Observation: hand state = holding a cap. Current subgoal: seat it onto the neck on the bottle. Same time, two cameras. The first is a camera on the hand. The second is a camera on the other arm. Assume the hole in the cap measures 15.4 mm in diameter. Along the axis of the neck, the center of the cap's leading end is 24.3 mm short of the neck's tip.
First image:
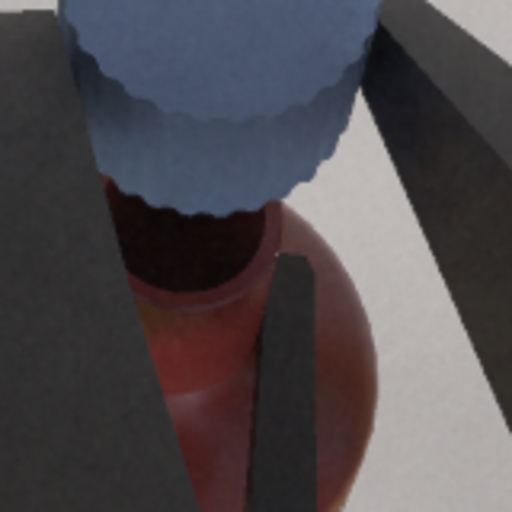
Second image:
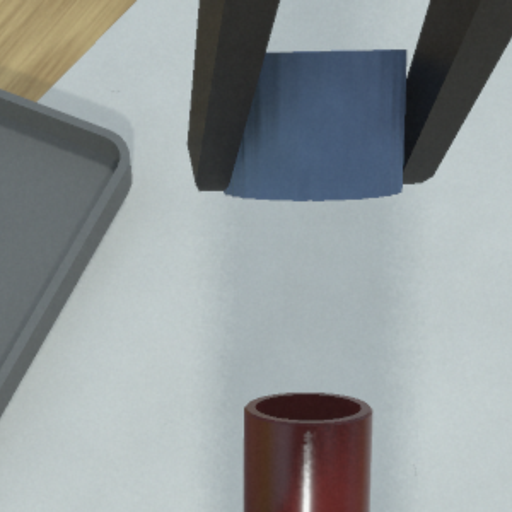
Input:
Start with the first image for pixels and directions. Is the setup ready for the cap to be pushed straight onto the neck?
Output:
Yes. It's lined up and straight, so guide it straight on.

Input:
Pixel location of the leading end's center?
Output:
[204, 76]

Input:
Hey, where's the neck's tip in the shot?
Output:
[182, 214]

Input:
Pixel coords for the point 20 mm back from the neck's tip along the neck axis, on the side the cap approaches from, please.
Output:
[200, 103]

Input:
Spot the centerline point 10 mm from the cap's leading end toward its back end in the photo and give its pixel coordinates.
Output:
[214, 8]

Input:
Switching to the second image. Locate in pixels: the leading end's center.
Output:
[312, 191]

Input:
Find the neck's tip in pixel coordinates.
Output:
[308, 406]

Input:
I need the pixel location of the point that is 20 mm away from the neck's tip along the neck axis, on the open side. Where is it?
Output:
[311, 231]

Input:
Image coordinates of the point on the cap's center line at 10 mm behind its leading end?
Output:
[313, 97]

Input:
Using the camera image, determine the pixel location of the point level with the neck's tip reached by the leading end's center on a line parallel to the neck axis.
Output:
[308, 407]

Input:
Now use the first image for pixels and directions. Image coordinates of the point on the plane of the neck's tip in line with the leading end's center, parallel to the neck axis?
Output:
[182, 215]
